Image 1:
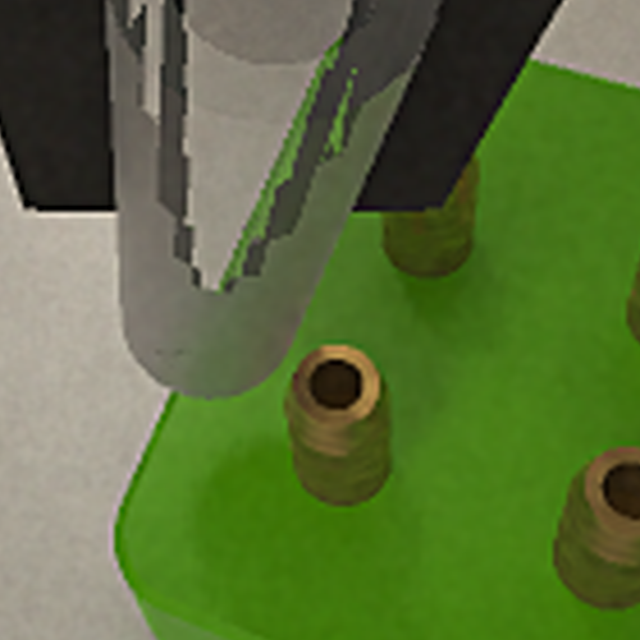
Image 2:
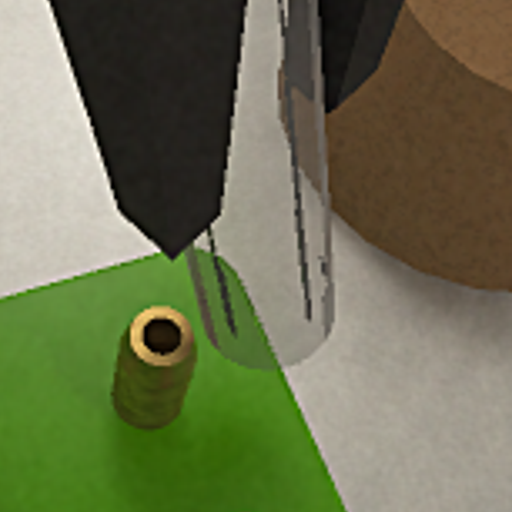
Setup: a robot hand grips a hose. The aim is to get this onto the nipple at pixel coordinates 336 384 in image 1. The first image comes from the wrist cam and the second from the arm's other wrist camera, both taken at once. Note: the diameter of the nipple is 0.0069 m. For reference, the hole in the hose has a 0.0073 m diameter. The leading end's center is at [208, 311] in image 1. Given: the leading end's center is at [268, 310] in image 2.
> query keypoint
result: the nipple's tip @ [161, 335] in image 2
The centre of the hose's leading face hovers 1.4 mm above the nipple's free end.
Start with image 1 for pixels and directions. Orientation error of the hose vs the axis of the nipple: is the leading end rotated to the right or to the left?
left

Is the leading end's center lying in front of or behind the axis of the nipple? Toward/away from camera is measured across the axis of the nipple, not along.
behind

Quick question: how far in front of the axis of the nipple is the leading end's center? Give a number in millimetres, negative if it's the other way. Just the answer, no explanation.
-6

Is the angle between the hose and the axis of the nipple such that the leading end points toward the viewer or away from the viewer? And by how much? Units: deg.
13° away

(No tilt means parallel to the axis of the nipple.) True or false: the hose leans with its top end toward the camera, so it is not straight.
True
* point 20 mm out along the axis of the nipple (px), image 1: [323, 231]
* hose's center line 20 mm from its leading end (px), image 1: [225, 219]
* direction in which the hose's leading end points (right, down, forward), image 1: [0.00, 0.36, 0.93]
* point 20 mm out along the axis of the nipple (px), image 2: [190, 214]
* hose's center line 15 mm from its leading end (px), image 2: [252, 213]
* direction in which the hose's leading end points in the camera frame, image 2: [0.13, 0.63, 0.77]
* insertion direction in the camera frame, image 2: [-0.12, 0.59, 0.80]
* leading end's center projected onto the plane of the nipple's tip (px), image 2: [265, 317]
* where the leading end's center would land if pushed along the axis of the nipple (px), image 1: [210, 320]

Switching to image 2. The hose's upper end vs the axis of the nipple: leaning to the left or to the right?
left

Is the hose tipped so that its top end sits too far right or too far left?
left

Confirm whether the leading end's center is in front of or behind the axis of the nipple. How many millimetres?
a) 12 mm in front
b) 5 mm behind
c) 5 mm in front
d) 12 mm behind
b

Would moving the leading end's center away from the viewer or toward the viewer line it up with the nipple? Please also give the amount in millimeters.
5 mm toward
